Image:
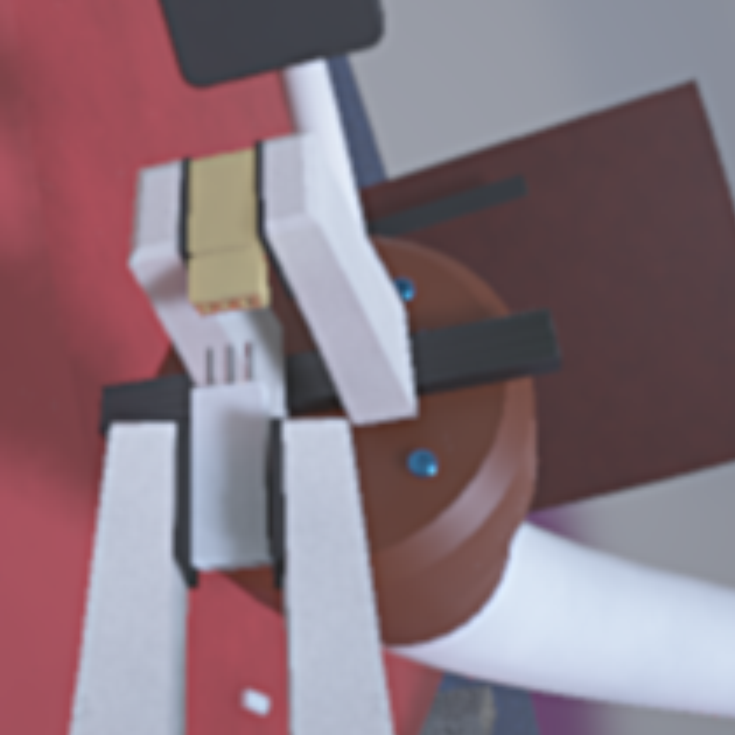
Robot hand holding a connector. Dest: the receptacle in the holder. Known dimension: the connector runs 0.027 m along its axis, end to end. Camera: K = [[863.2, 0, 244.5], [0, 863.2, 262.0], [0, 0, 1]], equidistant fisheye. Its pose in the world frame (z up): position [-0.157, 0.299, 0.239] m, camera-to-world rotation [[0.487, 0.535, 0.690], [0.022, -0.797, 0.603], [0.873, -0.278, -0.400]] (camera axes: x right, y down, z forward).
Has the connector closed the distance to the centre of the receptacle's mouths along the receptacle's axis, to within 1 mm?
No

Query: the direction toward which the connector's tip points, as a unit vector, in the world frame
[-0.10, 1.00, 0.00]

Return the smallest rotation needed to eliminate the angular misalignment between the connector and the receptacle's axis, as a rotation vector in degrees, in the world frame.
[0, 0, 0]

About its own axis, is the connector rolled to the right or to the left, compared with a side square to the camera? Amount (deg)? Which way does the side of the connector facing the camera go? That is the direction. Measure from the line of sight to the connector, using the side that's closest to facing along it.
Hard to tell from this view: probably between 24° left and 9° right. I'd look again from closer, or from another side.
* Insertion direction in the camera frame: [-0.03, -0.84, 0.54]

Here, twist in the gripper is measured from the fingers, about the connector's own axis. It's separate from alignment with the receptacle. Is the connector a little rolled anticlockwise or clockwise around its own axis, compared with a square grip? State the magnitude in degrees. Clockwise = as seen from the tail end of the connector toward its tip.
Hard to tell from this view: probably between 6° clockwise and 28° anticlockwise. I'd look again from closer, or from another side.
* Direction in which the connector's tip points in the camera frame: [-0.02, -0.85, 0.53]

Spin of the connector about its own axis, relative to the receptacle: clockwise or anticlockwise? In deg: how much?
Can't tell exactly from this view: probably between 11° clockwise and 23° anticlockwise. A closer look or another angle would help.

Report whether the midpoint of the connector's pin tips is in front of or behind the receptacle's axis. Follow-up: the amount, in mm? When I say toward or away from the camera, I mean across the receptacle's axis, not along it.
0.2 mm in front
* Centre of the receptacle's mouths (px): [228, 305]

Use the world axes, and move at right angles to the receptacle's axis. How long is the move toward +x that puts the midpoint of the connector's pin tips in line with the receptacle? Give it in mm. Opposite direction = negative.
+0.1
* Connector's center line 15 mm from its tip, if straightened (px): [232, 461]
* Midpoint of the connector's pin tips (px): [229, 346]
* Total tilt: 0°
